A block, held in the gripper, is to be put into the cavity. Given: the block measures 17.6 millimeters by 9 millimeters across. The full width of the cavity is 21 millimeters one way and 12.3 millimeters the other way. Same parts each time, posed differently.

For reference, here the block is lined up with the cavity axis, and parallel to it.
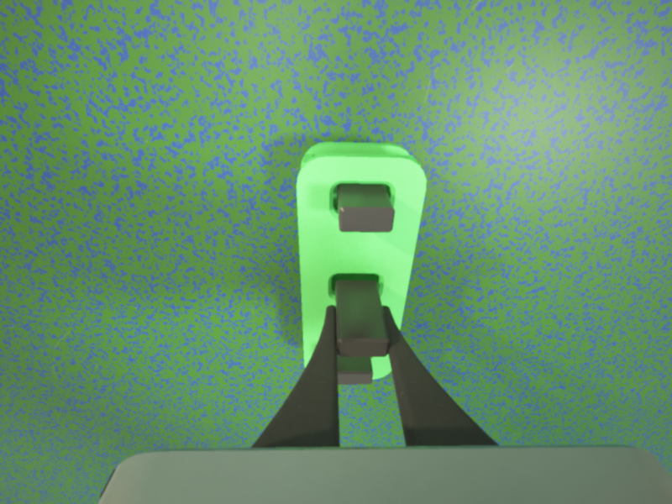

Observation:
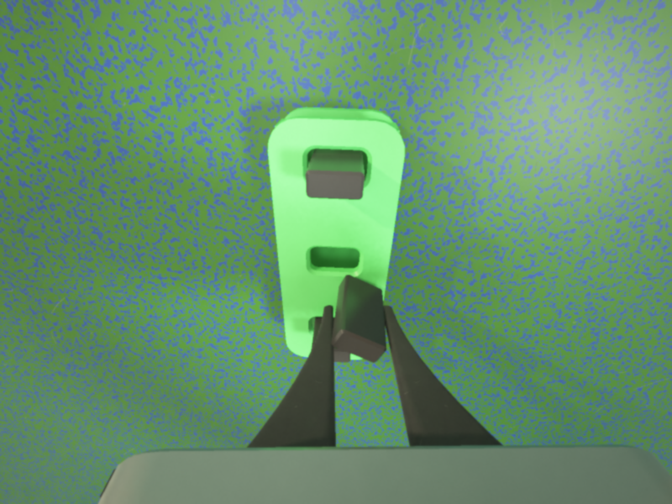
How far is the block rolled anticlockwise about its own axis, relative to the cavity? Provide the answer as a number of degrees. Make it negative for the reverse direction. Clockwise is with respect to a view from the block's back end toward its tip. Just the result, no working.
-24

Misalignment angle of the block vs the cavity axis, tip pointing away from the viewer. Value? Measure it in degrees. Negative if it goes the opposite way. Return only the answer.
3

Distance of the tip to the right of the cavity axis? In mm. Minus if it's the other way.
11.2

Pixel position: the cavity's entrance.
(334, 261)

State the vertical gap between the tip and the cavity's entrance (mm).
2.1 mm

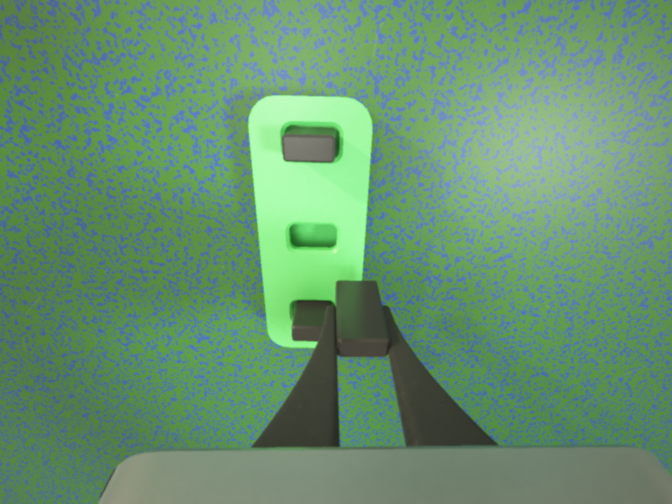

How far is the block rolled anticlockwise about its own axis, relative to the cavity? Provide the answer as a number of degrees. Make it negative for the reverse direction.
0

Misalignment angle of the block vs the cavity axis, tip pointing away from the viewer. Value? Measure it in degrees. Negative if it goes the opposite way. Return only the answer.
-6

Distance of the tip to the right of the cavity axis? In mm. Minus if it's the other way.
18.8

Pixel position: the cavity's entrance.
(312, 238)

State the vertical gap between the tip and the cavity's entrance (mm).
10.8 mm

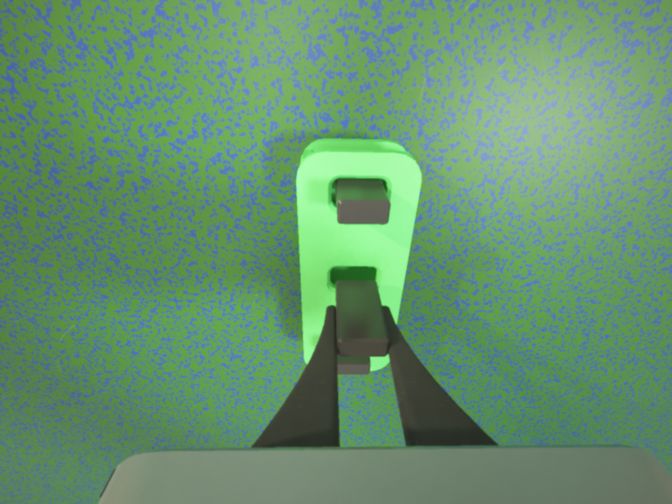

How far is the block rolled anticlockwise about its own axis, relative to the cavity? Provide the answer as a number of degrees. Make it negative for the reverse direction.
0

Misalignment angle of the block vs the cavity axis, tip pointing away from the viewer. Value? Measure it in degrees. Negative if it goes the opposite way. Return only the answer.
0

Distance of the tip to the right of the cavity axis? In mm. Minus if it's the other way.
0.4

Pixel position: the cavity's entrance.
(353, 279)

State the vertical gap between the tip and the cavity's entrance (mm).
5.2 mm

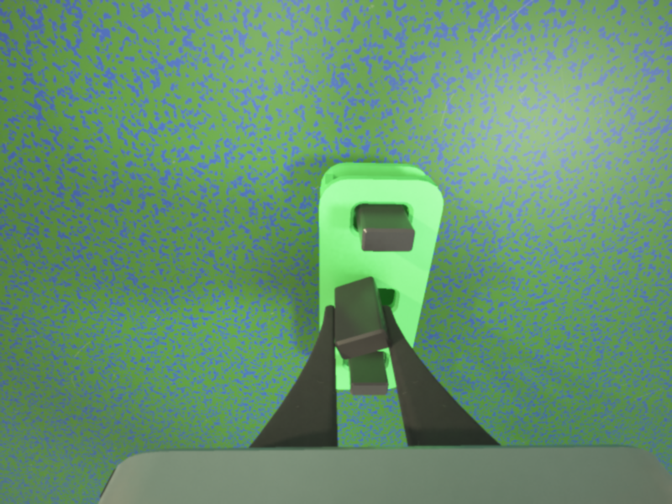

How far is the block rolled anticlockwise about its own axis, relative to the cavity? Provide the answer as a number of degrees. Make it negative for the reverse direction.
22

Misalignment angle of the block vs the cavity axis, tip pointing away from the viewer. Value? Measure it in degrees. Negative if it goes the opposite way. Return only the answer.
3

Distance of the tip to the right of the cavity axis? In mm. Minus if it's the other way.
-6.2

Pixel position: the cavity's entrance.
(372, 301)

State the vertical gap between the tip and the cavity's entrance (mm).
0.4 mm
